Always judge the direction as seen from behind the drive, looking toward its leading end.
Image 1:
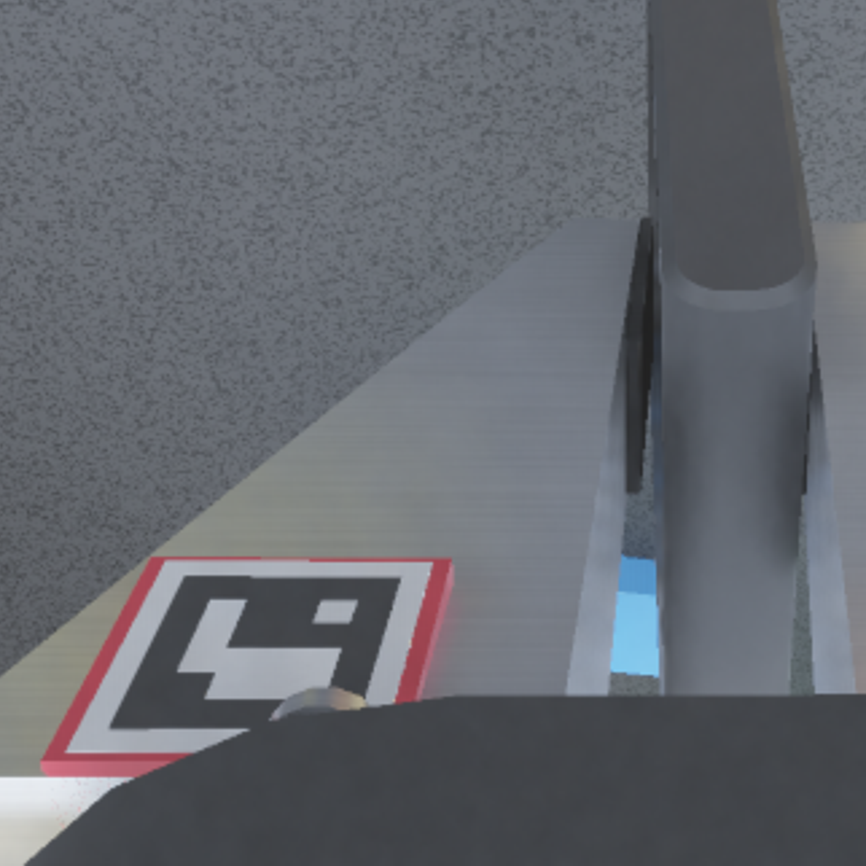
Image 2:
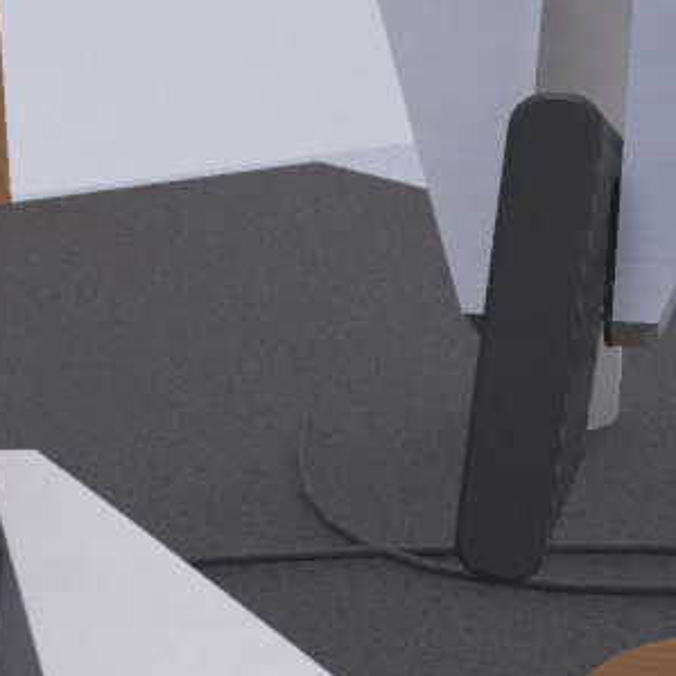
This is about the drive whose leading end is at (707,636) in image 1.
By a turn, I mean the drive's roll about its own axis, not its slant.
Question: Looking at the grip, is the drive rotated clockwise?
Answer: No
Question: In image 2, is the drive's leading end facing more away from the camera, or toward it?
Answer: Toward
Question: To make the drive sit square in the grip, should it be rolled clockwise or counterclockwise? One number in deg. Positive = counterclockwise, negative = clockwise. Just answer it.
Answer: -4
